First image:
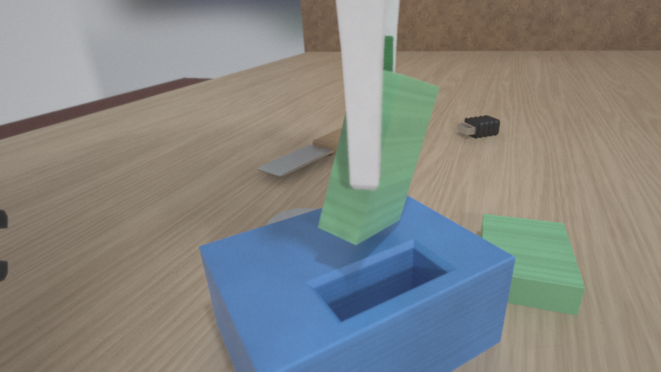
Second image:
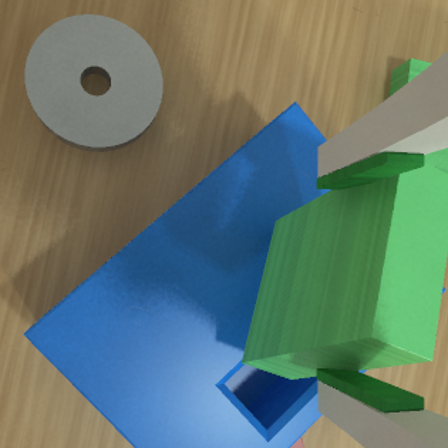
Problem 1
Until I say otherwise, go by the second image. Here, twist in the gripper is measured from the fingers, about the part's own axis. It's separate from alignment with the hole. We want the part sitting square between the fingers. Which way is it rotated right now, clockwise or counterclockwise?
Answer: Right now it's rotated clockwise, by 21°.

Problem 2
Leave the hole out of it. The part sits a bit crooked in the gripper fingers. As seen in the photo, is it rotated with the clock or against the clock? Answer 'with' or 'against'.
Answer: with

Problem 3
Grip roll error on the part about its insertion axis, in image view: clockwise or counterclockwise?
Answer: clockwise

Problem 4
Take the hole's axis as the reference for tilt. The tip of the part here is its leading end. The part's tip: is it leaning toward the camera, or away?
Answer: toward

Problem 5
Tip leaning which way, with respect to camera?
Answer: Toward the camera.

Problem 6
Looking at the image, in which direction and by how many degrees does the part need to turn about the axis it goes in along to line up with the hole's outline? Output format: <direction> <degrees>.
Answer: clockwise 29

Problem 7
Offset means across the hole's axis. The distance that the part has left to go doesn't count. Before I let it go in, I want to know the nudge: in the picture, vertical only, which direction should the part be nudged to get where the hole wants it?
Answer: Down

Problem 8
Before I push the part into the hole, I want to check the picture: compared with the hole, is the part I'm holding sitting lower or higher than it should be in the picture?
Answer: higher

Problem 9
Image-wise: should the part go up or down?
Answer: Down

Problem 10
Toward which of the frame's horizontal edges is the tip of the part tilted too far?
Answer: Toward the bottom edge

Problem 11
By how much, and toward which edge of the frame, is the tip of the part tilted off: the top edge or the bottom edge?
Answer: 16° toward the bottom edge

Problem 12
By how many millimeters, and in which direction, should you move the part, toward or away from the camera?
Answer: 13 mm away from the camera

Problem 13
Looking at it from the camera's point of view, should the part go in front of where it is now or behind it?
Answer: behind

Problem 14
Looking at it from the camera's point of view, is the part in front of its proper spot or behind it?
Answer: front
